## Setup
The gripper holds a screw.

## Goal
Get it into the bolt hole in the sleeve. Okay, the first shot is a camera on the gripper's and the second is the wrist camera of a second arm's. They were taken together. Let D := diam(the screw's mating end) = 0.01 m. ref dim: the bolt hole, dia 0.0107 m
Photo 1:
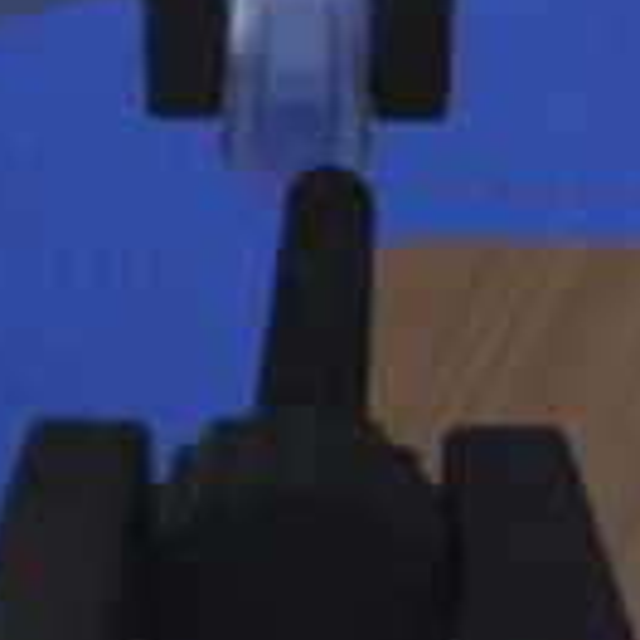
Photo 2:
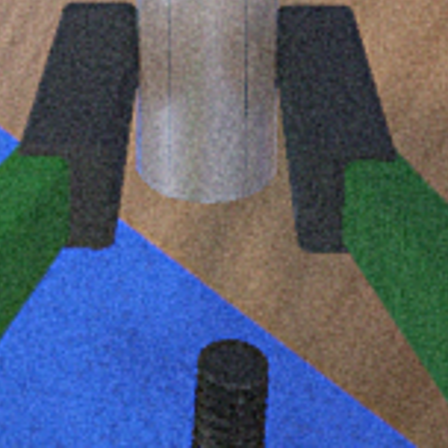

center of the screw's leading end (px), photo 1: [330, 203]
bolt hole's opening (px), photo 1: [296, 140]
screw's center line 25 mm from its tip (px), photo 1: [319, 324]
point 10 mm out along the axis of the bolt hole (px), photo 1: [295, 180]
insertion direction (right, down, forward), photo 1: [0.02, -0.35, 0.93]
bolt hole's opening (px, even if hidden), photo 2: [206, 164]
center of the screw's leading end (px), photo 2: [233, 359]
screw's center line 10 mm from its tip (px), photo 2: [228, 431]
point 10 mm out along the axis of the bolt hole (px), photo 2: [206, 234]
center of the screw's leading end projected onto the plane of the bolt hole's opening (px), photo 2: [235, 185]
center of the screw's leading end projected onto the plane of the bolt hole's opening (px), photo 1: [327, 102]
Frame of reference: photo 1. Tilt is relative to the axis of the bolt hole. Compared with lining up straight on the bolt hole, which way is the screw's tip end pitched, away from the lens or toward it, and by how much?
Away from the lens, 3°
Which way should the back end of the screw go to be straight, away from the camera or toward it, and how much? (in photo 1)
Away from the camera, 3 degrees.
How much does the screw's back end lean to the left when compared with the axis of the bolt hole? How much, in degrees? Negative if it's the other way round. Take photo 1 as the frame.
3
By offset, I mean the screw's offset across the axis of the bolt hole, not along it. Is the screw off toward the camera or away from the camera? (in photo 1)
toward the camera
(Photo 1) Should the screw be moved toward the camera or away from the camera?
away from the camera
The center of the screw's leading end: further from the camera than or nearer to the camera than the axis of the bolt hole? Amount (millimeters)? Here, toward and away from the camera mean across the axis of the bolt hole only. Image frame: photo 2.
nearer, 5.1 mm
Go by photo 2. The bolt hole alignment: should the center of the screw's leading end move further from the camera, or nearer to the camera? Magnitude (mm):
further, 5.1 mm
